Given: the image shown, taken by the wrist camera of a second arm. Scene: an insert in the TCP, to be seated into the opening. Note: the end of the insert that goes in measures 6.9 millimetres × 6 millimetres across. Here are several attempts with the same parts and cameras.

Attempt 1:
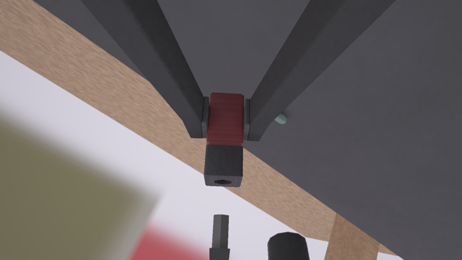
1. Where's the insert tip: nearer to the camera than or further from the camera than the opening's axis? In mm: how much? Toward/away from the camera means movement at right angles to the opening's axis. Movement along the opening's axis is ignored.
0 mm

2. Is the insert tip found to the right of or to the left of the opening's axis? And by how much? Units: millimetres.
0 mm
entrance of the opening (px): (222, 182)
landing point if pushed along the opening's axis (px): (222, 182)
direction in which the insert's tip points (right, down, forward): [0.03, -0.91, 0.42]

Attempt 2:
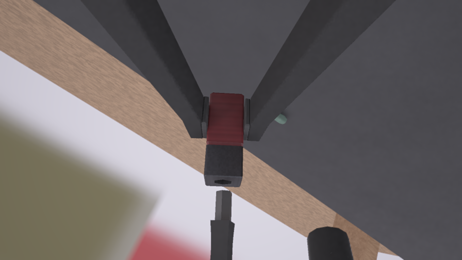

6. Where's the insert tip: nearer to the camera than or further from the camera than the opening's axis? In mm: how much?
further, 3 mm

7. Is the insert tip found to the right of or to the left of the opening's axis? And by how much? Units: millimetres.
right, 1 mm
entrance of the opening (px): (222, 182)
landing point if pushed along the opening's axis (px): (224, 184)
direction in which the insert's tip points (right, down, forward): [0.02, -0.91, 0.42]

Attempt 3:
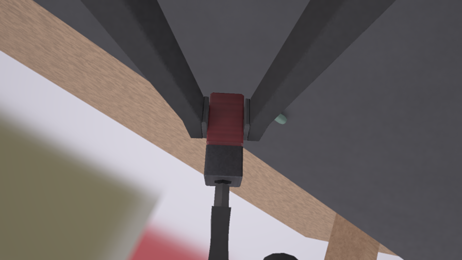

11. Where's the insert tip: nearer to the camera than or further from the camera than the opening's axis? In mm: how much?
further, 4 mm

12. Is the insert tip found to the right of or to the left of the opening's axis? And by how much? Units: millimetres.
0 mm
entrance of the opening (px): (222, 182)
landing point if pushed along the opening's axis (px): (222, 184)
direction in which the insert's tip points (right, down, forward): [0.02, -0.72, 0.70]

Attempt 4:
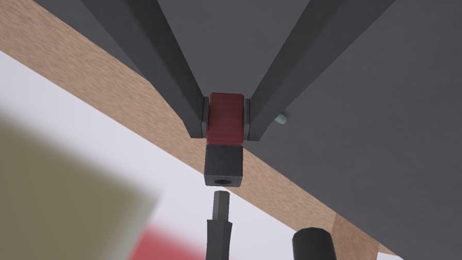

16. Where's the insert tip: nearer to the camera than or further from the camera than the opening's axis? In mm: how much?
further, 7 mm

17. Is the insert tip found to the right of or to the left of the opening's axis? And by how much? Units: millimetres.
0 mm
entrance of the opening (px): (222, 182)
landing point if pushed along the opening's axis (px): (222, 186)
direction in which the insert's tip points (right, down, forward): [0.05, -0.91, 0.41]

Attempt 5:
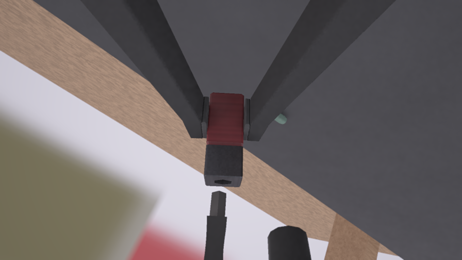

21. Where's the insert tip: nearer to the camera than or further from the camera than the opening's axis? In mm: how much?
further, 2 mm

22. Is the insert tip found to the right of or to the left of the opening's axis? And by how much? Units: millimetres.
left, 1 mm
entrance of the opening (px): (222, 182)
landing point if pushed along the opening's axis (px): (219, 182)
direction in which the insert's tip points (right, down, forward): [0.04, -0.73, 0.68]
